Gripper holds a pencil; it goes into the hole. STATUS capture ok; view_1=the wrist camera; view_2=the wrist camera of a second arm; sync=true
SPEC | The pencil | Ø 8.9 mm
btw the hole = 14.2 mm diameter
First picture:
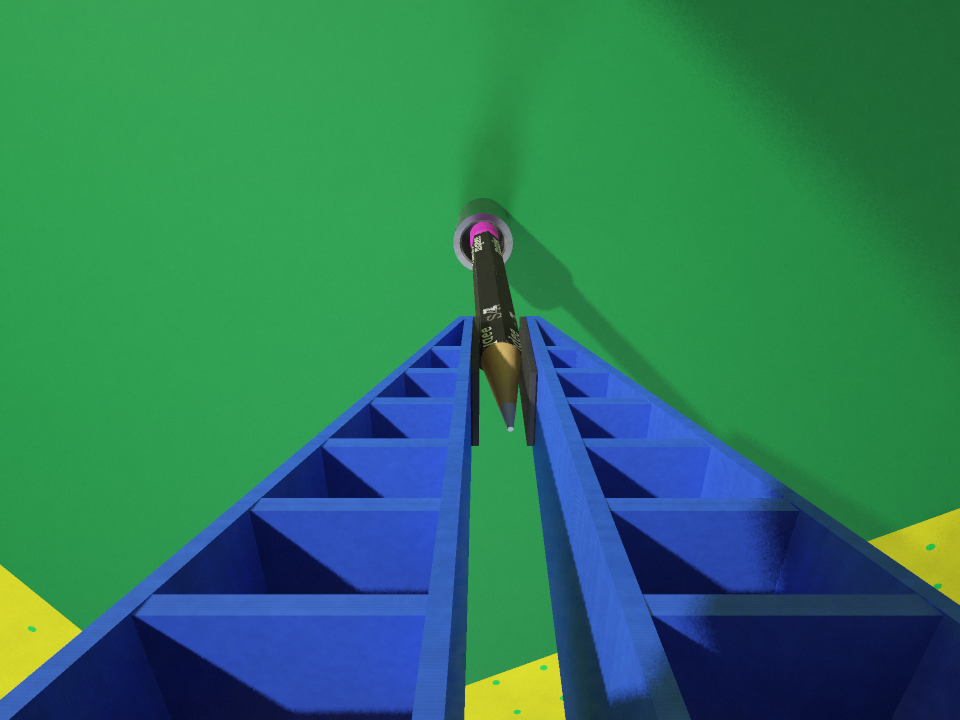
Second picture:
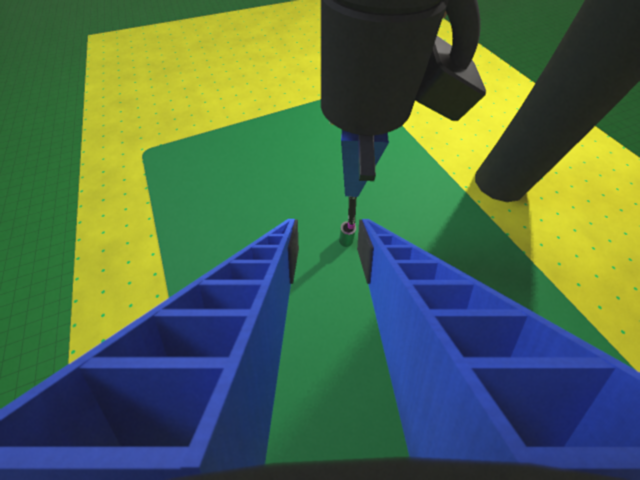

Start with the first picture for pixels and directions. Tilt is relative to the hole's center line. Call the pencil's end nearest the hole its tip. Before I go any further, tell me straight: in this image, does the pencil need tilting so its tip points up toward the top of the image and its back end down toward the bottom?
No
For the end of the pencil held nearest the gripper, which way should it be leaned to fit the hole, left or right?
left
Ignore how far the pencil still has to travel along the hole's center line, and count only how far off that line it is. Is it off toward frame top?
Yes
